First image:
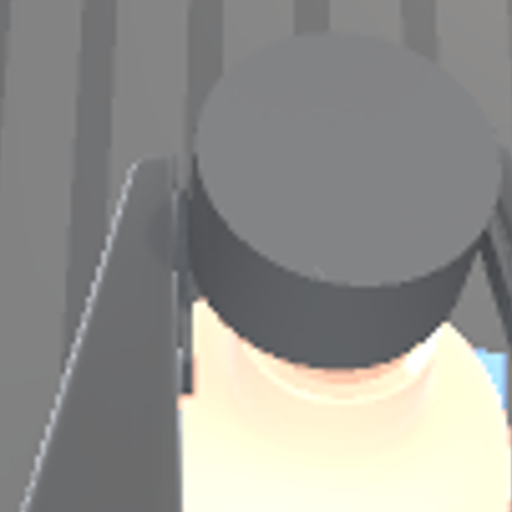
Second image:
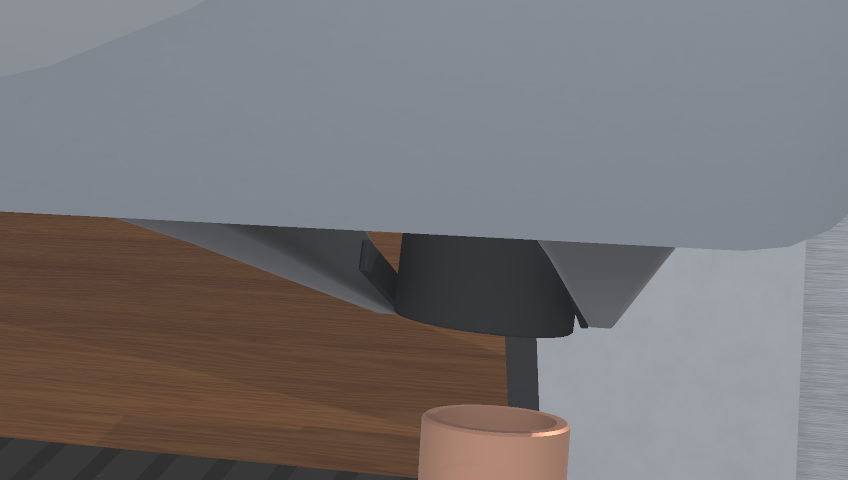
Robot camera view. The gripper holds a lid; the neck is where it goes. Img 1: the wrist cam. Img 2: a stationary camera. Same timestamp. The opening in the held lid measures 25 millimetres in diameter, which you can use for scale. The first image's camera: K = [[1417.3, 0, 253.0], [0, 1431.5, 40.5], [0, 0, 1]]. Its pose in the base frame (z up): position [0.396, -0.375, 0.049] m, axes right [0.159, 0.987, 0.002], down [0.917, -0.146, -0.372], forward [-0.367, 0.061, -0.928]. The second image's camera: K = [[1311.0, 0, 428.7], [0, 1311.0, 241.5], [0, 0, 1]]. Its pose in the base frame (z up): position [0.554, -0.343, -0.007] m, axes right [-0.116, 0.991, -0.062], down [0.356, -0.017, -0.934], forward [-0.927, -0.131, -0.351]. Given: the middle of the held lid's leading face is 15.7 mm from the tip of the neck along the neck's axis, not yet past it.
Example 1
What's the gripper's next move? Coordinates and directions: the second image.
Tilt the lid's back end 3 deg to the left, pivoting on its leading end. Move the lid 3 mm to the right and 2 mm further from the camera. Then guide it straight on.
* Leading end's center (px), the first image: (326, 242)
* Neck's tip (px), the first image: (338, 302)
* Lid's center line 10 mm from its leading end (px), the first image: (340, 186)
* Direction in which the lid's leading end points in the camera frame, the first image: [-0.10, 0.64, 0.76]
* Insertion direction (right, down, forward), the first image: [-0.04, 0.65, 0.76]
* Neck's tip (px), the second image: (496, 418)
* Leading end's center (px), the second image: (483, 321)
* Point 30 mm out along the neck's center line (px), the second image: (508, 233)
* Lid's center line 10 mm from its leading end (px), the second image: (490, 259)
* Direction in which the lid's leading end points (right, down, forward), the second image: [-0.12, 0.99, 0.08]
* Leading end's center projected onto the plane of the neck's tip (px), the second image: (476, 418)
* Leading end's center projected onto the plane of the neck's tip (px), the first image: (315, 319)
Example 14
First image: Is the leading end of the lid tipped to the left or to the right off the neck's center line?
Left
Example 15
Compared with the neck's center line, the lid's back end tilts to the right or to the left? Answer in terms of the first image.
Right
